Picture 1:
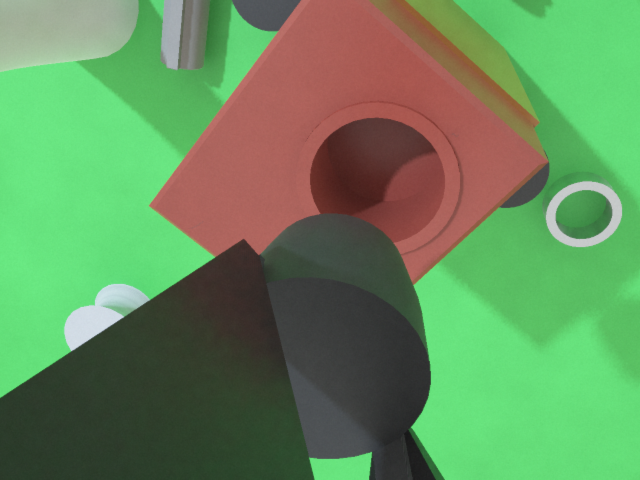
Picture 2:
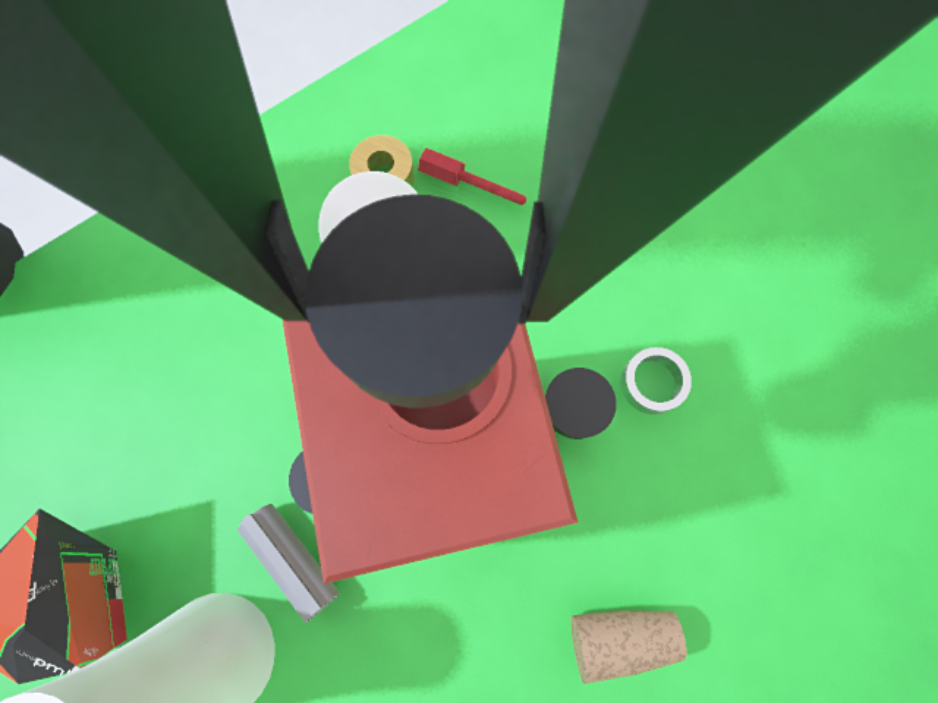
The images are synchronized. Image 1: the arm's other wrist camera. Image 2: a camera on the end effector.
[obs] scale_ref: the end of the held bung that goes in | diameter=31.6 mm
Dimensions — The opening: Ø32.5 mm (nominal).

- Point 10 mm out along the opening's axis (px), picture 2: (436, 361)
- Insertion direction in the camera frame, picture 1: [0.16, -0.44, 0.88]
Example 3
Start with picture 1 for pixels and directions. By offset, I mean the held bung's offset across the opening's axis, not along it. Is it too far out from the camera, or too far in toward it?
Too far out from the camera, 3 mm.
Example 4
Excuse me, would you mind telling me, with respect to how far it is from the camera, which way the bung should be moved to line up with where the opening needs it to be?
Nearer the camera
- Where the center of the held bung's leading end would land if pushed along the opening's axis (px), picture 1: (360, 190)
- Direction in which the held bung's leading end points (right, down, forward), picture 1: [0.12, -0.46, 0.88]
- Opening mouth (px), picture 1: (376, 183)
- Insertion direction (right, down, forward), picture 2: [0.01, 0.25, 0.97]
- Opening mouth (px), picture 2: (438, 369)
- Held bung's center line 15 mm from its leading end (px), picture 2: (418, 318)
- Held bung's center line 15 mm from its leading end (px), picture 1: (325, 324)
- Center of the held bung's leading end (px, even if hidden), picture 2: (421, 342)
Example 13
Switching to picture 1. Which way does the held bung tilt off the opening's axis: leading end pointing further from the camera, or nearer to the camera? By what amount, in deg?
1° nearer
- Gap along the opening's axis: 43 mm
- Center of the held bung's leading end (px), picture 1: (334, 277)
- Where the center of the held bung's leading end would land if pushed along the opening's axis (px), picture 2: (435, 385)
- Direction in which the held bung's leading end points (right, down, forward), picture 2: [-0.04, 0.27, 0.96]
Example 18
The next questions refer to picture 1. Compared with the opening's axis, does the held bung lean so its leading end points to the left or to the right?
Left
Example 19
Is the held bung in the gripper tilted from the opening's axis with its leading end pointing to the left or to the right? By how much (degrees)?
3° left
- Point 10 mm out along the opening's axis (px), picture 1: (372, 199)
